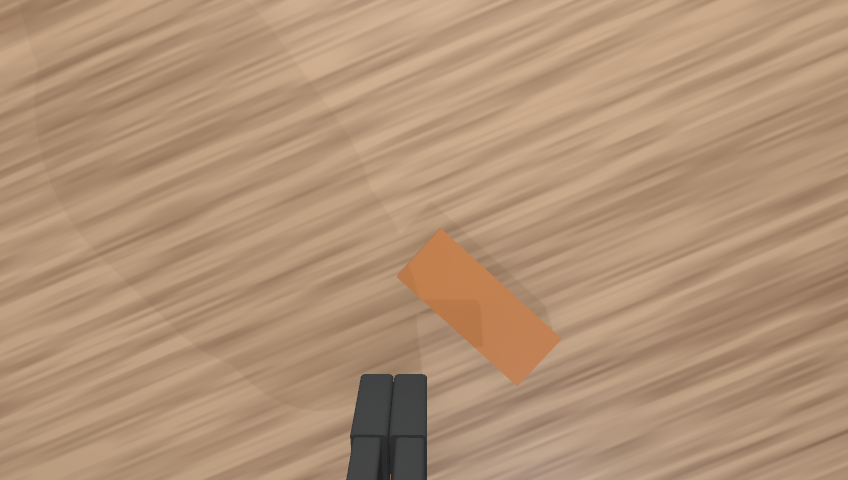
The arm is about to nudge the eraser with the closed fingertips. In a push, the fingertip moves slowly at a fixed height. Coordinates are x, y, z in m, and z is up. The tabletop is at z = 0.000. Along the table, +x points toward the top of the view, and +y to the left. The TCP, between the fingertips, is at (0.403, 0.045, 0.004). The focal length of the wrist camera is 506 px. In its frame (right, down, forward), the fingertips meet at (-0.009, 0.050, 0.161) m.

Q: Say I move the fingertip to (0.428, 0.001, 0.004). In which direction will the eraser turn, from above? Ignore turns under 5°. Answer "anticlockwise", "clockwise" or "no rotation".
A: anticlockwise

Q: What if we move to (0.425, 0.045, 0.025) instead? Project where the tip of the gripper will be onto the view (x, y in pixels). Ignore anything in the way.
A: (389, 346)

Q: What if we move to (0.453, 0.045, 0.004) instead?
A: (394, 242)
